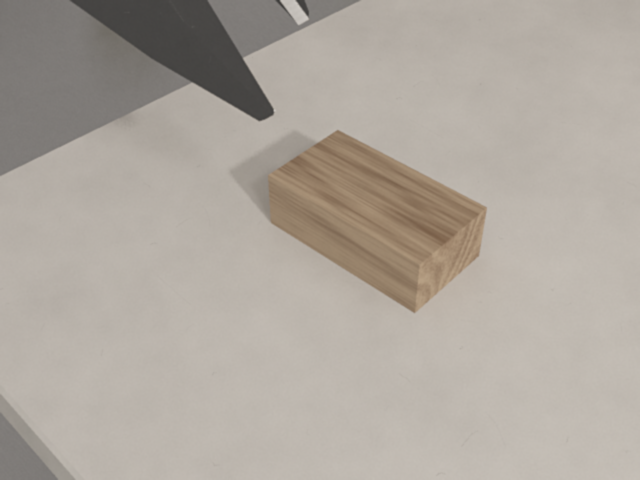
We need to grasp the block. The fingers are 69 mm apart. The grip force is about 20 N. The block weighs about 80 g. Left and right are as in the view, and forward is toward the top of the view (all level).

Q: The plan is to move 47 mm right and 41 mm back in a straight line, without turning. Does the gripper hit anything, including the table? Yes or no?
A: No
